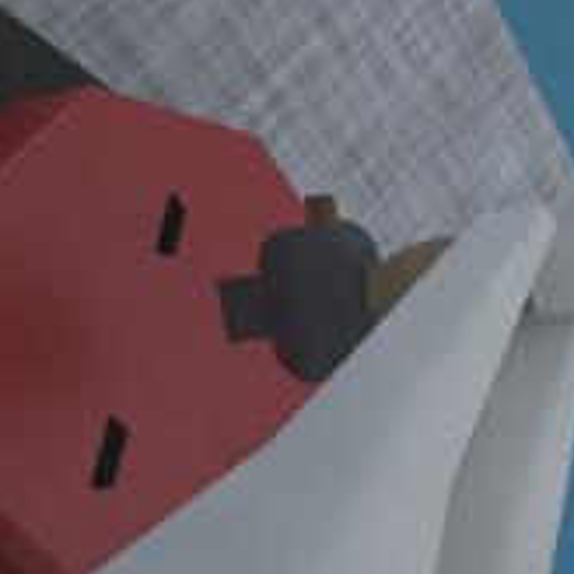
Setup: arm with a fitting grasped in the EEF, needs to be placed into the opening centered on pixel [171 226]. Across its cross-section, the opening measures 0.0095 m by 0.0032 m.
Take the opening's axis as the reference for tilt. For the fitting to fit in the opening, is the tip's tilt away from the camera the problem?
No

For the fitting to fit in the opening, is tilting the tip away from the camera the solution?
Yes

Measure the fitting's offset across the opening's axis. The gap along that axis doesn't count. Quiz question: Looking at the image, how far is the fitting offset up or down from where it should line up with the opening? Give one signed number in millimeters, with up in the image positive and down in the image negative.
-12 mm

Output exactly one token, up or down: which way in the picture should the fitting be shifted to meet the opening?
up

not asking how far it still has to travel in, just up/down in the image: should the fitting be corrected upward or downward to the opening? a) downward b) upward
b

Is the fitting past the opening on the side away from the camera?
No

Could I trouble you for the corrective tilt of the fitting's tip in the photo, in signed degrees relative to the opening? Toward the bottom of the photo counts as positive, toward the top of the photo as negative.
+5°

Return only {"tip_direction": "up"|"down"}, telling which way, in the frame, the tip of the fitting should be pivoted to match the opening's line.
{"tip_direction": "down"}

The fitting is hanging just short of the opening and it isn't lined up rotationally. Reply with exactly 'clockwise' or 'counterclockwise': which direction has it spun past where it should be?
counterclockwise
